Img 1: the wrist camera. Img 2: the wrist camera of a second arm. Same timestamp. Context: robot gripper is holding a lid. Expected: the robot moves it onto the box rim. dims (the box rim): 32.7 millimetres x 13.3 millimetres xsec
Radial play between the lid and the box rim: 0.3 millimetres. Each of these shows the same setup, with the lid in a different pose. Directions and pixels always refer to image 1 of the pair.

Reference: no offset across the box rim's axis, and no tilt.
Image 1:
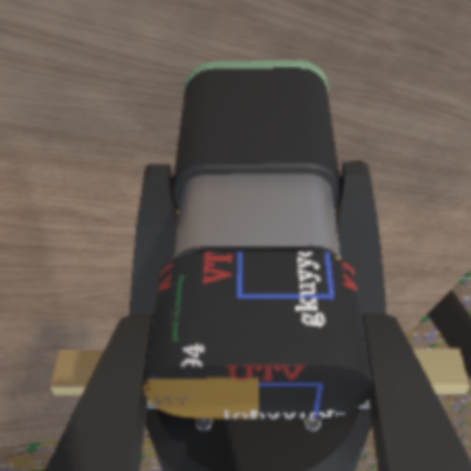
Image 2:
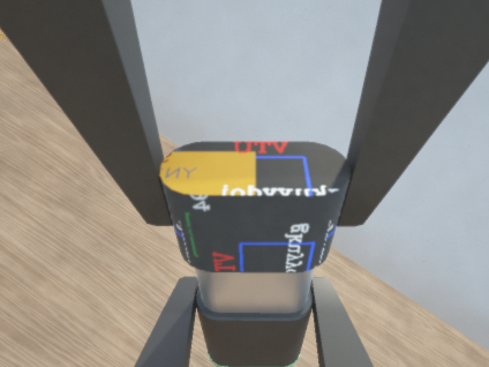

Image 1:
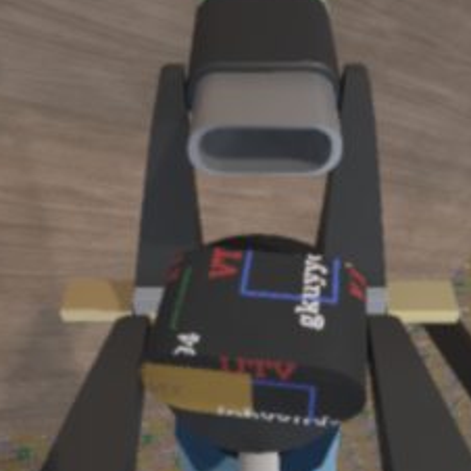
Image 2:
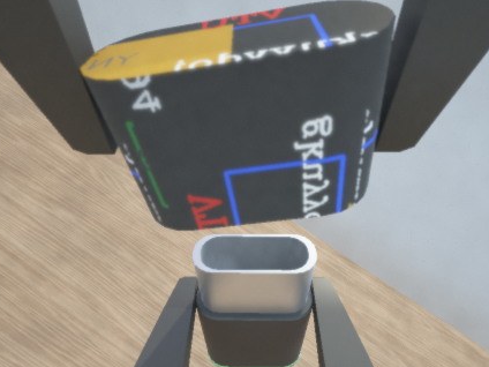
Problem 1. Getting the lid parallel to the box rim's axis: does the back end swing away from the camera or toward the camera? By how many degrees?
away, 1°
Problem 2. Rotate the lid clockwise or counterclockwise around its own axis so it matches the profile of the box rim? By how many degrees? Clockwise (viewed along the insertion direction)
clockwise, 2°
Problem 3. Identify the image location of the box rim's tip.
(264, 151)
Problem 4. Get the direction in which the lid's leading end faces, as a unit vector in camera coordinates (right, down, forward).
[0.14, -0.73, 0.66]

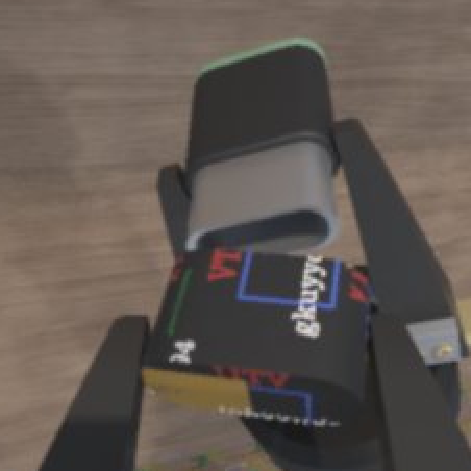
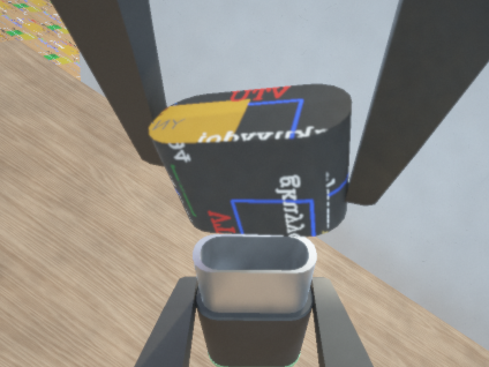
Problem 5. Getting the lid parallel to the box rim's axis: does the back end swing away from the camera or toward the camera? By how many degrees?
toward, 3°
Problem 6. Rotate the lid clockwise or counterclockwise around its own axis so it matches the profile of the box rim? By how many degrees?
counterclockwise, 13°
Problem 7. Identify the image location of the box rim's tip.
(261, 239)
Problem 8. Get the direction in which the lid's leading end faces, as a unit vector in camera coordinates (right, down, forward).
[0.19, -0.79, 0.58]
